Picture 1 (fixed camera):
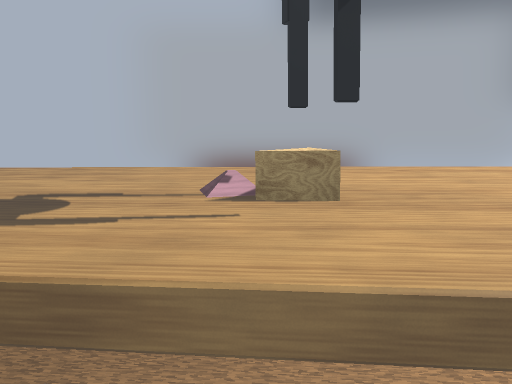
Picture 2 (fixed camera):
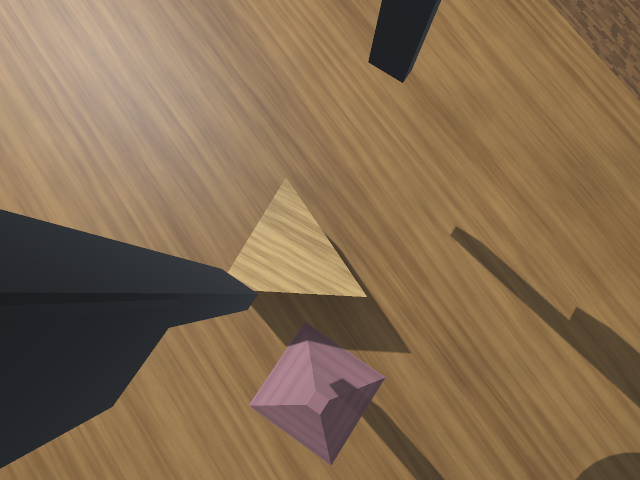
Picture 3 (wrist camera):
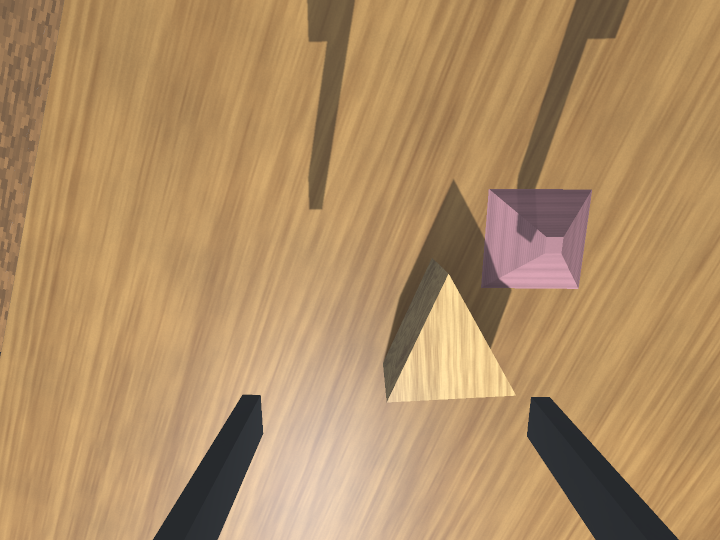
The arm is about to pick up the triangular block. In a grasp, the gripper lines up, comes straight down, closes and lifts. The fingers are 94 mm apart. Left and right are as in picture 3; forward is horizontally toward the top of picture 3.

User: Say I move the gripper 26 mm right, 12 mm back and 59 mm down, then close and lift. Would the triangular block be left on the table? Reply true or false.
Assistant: false
